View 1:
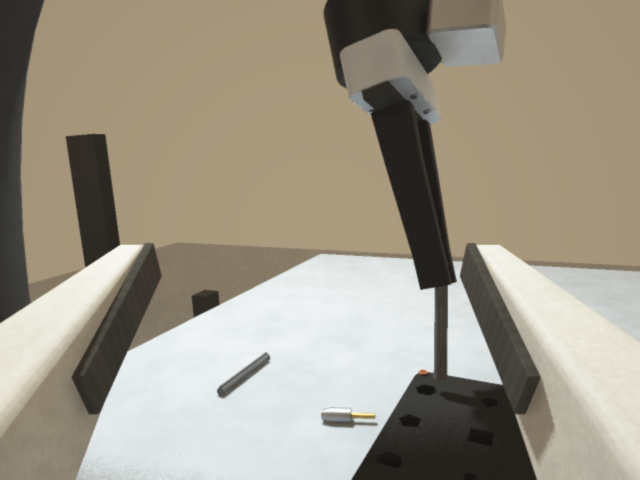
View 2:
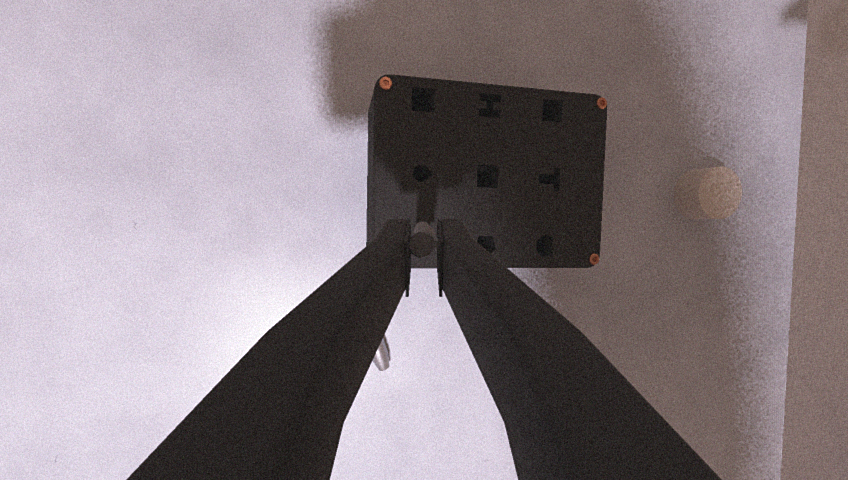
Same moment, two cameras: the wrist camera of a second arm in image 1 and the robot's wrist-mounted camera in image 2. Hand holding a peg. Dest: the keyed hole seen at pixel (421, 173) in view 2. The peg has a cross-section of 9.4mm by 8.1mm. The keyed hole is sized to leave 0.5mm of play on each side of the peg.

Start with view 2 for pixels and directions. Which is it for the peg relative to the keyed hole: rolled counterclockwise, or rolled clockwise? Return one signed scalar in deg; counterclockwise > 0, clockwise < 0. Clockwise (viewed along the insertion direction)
2

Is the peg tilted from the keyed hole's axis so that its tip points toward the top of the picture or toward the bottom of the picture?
Up

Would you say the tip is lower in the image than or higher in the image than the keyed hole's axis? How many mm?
Lower, 29.2 mm

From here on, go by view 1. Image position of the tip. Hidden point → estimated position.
(440, 378)

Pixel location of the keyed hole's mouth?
(489, 401)

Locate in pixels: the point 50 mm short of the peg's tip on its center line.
(441, 297)

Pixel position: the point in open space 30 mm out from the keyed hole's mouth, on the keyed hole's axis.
(490, 354)

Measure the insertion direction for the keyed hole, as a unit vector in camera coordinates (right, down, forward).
[0.05, 0.98, 0.19]

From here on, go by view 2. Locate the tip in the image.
(422, 229)

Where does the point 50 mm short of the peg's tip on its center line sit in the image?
(422, 238)

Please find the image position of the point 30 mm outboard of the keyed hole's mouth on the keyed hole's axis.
(434, 166)

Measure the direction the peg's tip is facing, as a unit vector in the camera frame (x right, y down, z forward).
[0.00, -0.09, 1.00]

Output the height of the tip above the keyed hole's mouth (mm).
9.2 mm

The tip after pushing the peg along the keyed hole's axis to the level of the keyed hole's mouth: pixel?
(419, 228)

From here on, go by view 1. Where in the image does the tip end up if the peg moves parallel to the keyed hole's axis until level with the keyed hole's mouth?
(440, 392)

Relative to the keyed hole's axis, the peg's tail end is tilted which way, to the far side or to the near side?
Far side
